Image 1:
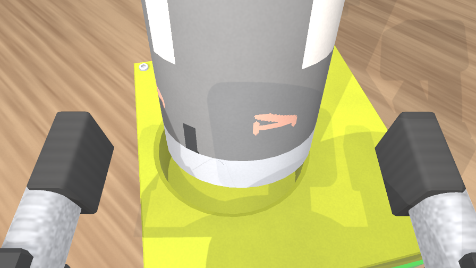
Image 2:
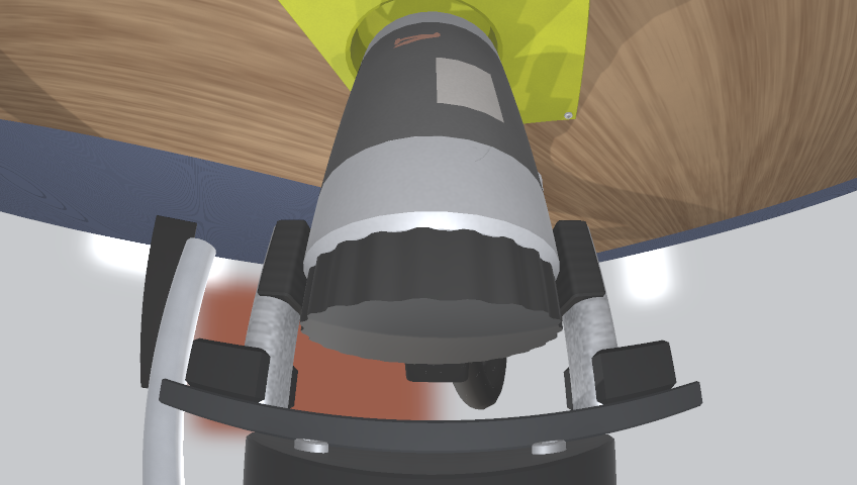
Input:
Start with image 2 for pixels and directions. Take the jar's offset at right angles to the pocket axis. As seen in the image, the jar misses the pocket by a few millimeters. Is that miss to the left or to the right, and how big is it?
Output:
To the right, 3.1 mm
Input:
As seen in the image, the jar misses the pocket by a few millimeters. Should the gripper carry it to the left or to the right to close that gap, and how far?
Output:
To the left, 3.1 mm
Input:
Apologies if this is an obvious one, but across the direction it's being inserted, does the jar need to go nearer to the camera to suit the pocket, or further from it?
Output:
nearer
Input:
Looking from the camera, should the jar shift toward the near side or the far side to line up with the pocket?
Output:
Near side
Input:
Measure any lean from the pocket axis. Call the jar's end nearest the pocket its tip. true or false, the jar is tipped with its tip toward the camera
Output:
false
